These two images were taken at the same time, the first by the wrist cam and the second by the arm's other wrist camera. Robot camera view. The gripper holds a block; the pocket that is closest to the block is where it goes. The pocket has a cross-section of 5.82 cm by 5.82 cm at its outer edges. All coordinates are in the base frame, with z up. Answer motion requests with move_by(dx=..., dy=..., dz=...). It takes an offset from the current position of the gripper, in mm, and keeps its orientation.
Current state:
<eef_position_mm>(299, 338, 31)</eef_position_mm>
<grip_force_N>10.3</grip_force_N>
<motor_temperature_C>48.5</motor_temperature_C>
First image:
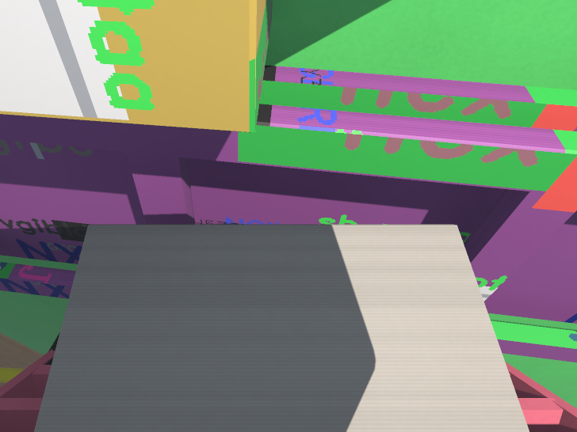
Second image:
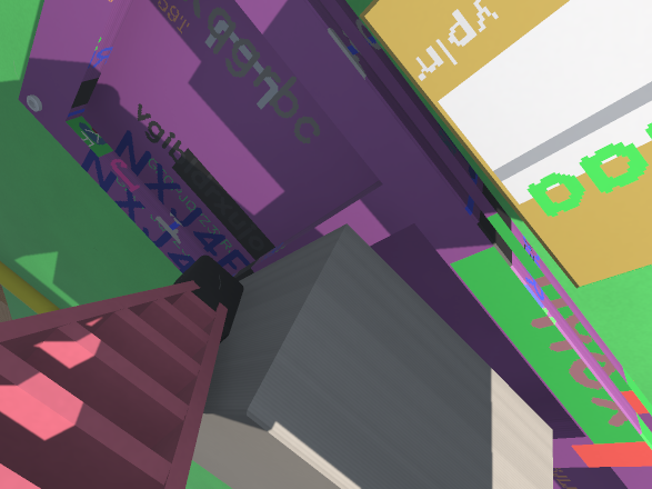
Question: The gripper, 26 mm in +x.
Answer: move_by(dx=26, dy=0, dz=0)
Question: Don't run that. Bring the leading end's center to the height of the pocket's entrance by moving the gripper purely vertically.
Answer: move_by(dx=0, dy=0, dz=-7)
